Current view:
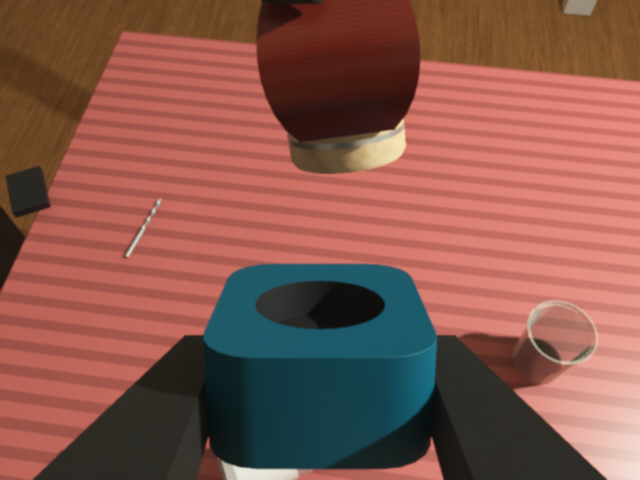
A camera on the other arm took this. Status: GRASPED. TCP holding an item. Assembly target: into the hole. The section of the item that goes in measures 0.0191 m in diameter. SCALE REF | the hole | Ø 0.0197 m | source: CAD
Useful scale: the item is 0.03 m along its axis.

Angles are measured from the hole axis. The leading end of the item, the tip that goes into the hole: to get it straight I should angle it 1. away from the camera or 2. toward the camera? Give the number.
2
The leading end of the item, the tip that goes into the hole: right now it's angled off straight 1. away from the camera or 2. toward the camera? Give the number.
1
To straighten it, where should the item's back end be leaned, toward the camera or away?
It should be leaned away from the camera.
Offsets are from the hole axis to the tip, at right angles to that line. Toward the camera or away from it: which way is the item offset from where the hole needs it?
Away
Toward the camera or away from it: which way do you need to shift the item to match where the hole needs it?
Toward
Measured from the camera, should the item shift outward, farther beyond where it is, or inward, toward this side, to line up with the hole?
Inward
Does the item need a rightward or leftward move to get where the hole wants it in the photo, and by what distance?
Leftward, 4 mm
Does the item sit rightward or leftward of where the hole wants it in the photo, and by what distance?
Rightward, 4 mm
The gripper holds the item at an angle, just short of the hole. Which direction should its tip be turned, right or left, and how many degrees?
Left, 7 degrees
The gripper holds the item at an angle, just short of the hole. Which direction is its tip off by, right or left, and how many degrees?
Right, 7 degrees
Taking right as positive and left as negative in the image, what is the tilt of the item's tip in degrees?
7°
